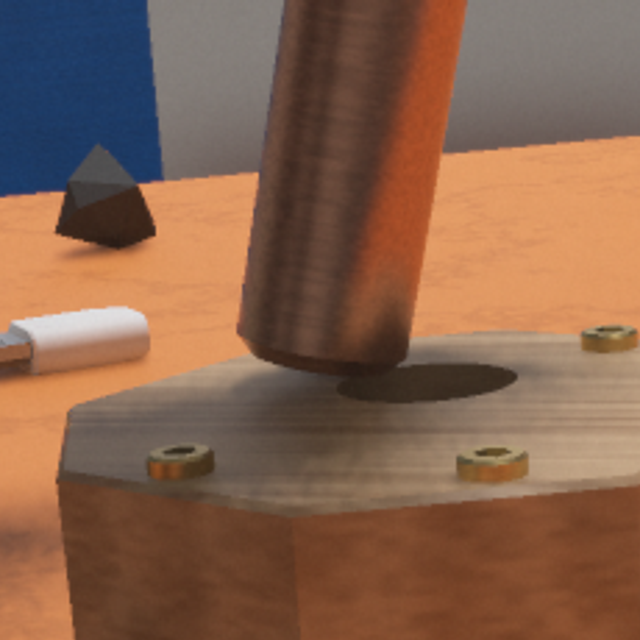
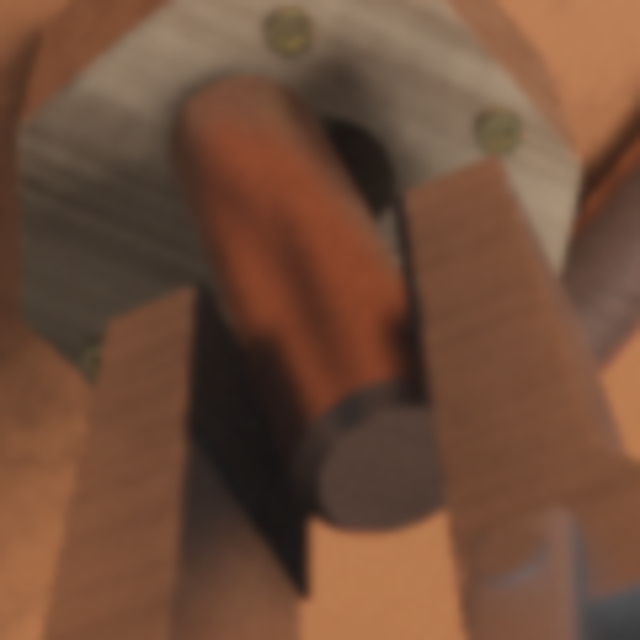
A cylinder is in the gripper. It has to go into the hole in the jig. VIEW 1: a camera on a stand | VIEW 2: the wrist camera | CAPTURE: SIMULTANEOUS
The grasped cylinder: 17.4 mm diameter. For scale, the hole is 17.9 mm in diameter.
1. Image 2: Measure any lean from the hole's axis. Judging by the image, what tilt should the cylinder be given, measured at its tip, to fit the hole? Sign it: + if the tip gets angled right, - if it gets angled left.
13°
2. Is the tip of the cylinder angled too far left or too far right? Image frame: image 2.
Too far left
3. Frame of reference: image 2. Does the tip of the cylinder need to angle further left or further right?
Further right
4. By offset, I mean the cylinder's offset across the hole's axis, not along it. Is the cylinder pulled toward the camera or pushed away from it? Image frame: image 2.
pulled
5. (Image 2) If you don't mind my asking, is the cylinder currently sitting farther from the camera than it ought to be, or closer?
closer
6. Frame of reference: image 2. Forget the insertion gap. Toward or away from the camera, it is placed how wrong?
Too much toward the camera
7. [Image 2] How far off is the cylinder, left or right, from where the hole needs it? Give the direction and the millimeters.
9 mm left
